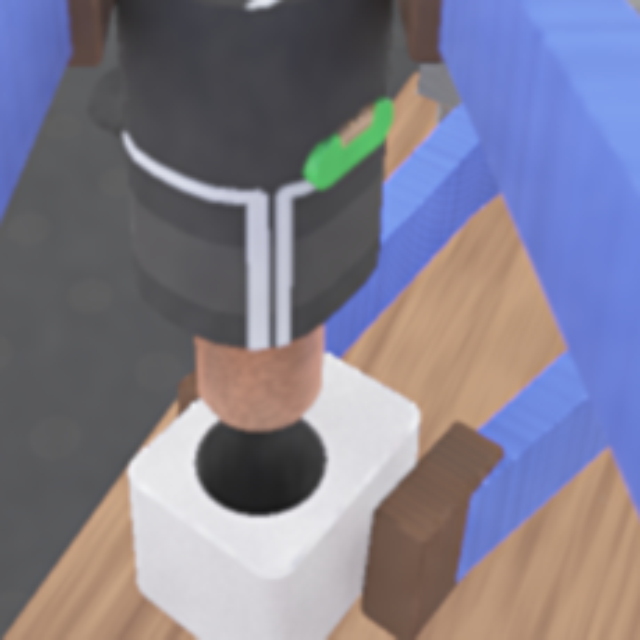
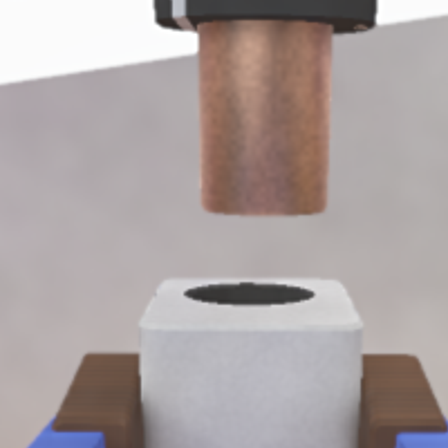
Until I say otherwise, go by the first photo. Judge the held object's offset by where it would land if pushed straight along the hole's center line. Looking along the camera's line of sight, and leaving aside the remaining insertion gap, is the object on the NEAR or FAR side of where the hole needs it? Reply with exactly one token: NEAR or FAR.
FAR
